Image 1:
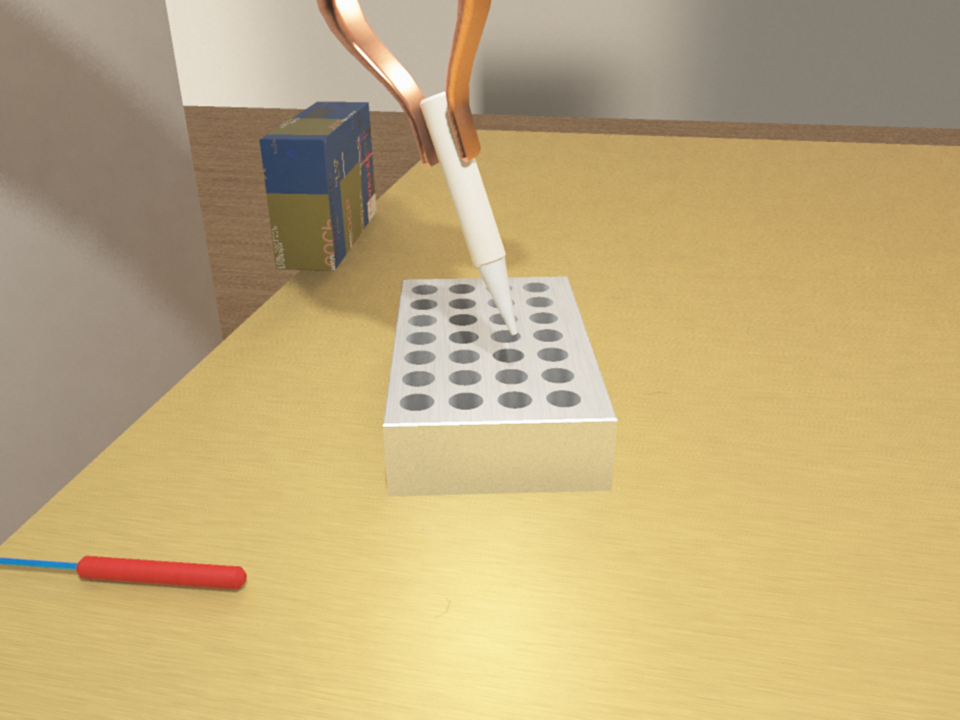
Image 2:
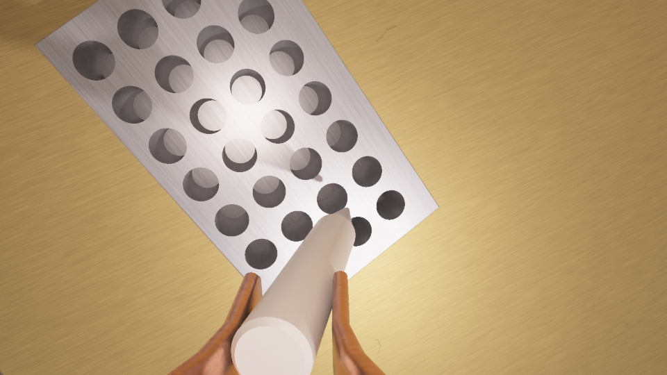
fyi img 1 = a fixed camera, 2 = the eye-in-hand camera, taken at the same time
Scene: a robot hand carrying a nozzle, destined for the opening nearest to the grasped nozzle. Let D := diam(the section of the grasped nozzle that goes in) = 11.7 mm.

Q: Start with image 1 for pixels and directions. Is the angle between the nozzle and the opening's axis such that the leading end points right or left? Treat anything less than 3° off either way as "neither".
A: Right

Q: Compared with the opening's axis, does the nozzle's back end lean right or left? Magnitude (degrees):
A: Left, 18°

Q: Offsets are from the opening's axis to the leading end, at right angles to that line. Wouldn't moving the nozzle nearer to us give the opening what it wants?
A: No

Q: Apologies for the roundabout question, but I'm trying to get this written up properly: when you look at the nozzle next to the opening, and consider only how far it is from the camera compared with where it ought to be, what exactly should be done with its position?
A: Move it farther from the camera

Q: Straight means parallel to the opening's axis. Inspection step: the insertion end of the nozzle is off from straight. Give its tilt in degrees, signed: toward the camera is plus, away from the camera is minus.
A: 12°

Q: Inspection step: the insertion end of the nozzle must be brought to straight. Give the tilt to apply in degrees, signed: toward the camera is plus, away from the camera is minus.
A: -12°
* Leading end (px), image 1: [514, 333]
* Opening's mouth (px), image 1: [511, 376]
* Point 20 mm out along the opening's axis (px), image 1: [511, 332]
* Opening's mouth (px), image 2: [332, 198]
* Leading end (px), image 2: [346, 210]
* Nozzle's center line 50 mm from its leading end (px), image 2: [323, 255]
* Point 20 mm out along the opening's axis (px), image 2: [343, 209]
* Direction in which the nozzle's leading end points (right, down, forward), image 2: [0.15, -0.18, 0.97]
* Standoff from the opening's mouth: 20.0 mm
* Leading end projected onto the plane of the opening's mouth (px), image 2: [335, 199]
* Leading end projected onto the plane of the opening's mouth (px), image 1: [513, 377]
